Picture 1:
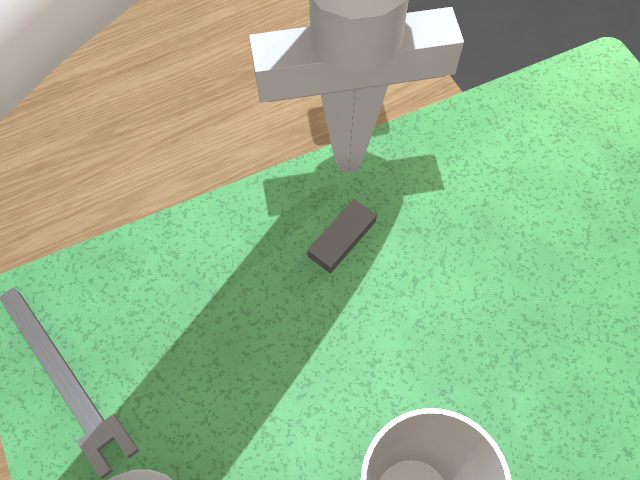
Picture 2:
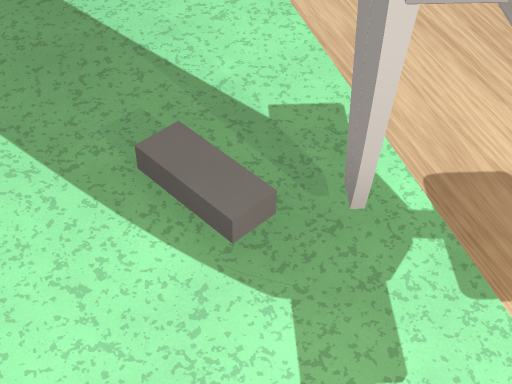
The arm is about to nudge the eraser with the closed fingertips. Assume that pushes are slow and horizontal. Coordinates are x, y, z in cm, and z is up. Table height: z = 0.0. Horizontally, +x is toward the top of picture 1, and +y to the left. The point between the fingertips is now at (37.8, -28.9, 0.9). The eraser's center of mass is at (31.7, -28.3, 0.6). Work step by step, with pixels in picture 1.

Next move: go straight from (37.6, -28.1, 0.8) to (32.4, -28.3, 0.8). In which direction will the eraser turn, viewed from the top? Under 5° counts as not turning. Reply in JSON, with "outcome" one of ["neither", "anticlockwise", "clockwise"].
Center of mass: (342, 235)
Path: (338, 171) to (341, 226)
Looking along the push, its line passes 0.1 cm right of the center of mass.
The fingertip meets that side 49° from head-on, so it slides along it, and the force ends up left of the center of mass.
That turns it clockwise.
Answer: {"outcome": "clockwise"}
